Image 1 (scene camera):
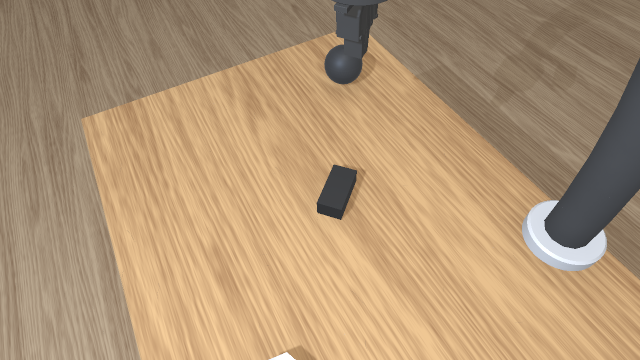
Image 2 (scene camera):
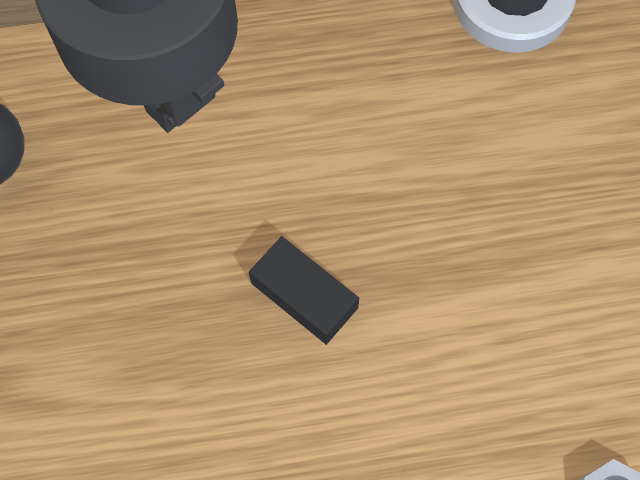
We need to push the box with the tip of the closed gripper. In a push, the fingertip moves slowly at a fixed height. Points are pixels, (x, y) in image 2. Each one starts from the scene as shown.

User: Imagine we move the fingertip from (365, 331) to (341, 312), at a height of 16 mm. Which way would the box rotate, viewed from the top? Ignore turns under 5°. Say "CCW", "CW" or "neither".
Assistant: neither

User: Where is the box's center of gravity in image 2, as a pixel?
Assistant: (303, 290)

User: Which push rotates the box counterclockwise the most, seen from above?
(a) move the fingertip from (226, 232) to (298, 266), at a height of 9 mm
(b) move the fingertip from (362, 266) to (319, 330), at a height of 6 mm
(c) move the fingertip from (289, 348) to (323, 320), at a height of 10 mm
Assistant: (c)
